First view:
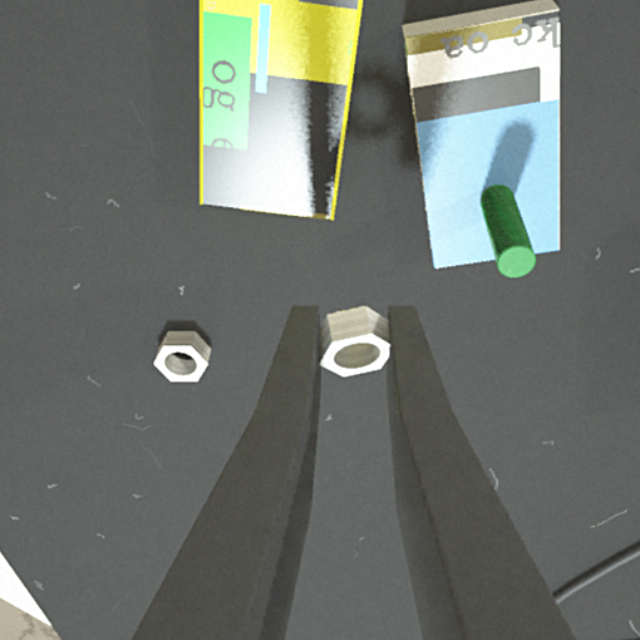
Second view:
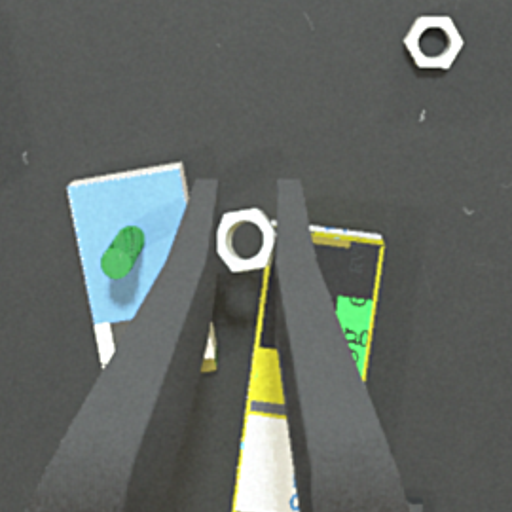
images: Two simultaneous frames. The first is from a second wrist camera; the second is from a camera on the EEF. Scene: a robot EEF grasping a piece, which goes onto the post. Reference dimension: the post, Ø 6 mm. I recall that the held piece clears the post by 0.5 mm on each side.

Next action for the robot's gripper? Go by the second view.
Tilt the piece's back end 9° right and 16° down in the image, pivoting on its leading end. Shift the piece 24.8 mm left and 6.1 mm down in the image. Then push it straight on.

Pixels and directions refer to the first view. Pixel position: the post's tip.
[516, 262]

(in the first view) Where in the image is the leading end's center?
[351, 327]

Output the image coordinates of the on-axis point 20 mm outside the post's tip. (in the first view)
[544, 349]

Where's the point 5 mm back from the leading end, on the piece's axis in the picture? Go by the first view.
[357, 355]

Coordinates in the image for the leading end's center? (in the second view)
[250, 241]

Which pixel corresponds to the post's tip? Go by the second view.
[115, 263]

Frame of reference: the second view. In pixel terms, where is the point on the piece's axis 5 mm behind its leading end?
[244, 239]

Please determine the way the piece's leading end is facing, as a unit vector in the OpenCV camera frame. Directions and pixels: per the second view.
[0.16, 0.20, 0.97]

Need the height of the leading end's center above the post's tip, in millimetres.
7.9

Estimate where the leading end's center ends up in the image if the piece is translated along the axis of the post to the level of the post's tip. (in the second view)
[251, 230]

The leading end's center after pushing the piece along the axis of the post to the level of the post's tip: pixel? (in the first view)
[351, 294]

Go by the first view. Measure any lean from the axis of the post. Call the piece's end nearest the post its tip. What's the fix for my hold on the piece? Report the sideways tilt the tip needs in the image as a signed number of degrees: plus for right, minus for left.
6°

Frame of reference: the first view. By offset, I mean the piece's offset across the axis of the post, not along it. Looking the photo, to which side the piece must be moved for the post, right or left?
Right
